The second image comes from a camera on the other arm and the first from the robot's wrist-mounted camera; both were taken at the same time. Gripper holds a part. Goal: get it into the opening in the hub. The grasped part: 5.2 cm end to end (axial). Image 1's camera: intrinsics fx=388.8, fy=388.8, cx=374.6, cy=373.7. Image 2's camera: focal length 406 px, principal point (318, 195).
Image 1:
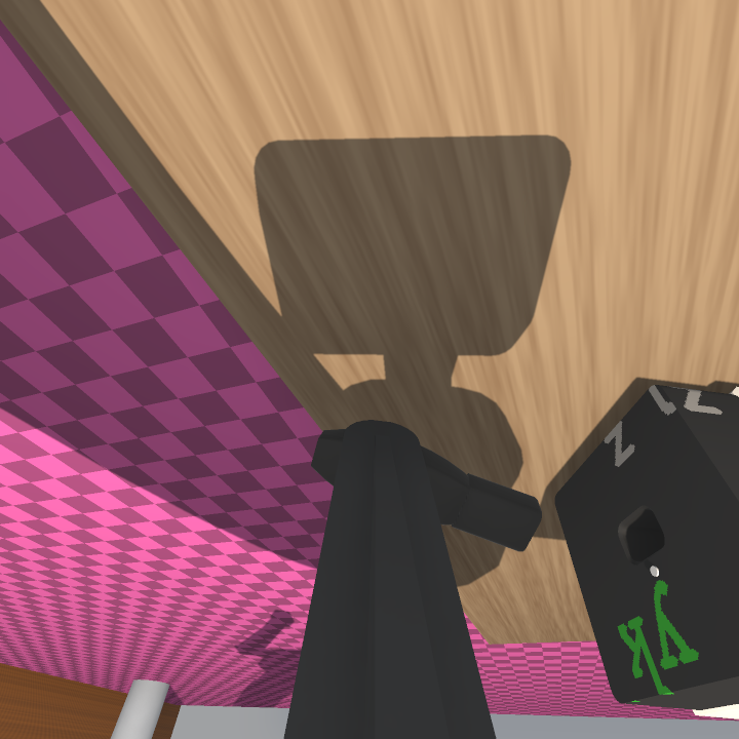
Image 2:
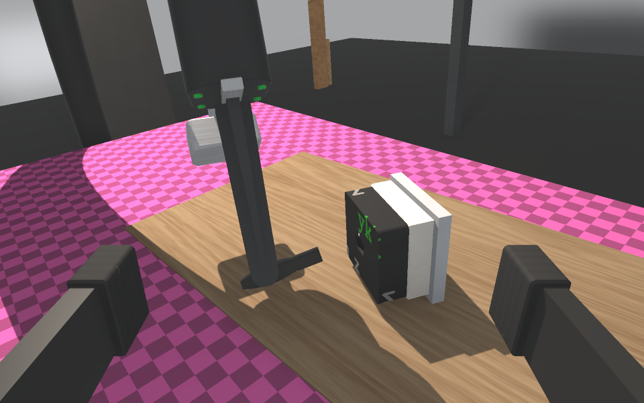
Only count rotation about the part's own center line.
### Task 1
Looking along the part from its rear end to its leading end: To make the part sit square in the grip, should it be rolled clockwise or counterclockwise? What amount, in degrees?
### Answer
1° clockwise

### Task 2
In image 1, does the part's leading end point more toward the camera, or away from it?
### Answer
Away
